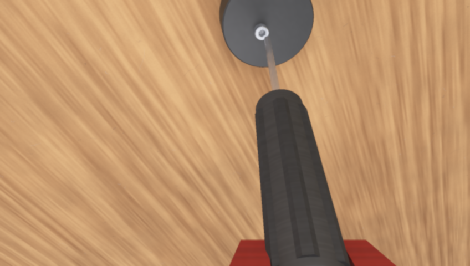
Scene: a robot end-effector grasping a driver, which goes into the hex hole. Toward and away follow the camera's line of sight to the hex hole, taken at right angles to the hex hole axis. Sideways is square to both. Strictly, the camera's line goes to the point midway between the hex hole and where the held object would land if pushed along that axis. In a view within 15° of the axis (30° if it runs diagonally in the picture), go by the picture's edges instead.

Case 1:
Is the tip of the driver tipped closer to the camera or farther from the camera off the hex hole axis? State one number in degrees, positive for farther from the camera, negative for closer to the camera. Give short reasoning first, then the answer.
Tip at (267, 38)
50 mm back along its center line: (275, 87)
If it were straight, that would be at (289, 79)
The difference has a component of 0.9 px farther from the camera
At about 1.93 px/mm, that's 0.9 / 1.93 = 0.5 mm
Its back end leans asin(0.5 / 50) = 1° that way, so its tip points closer to the camera
So: -1

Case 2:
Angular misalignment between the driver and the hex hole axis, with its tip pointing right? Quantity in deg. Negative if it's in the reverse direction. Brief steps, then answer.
Tip at (267, 38)
50 mm back along its center line: (275, 87)
If it were straight, that would be at (289, 79)
The difference has a component of 16.5 px left
At about 2.29 px/mm, that's 16.5 / 2.29 = 7.2 mm
Its back end leans asin(7.2 / 50) = 8° that way, so its tip points right
So: 8

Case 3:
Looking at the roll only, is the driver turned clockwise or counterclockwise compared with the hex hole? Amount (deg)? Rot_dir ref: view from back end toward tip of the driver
Hard to tell from this view: probably between 11 degrees clockwise and 30 degrees counterclockwise. A closer look or another angle would help.

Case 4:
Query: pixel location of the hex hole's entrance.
(262, 33)

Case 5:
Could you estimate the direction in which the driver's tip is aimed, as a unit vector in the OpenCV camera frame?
[-0.01, -0.64, 0.77]

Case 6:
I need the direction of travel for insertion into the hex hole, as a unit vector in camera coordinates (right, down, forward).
[-0.13, -0.57, 0.81]

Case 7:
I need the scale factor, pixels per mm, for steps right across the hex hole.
1.8

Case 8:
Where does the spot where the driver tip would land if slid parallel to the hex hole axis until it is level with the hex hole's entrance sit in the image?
(264, 33)
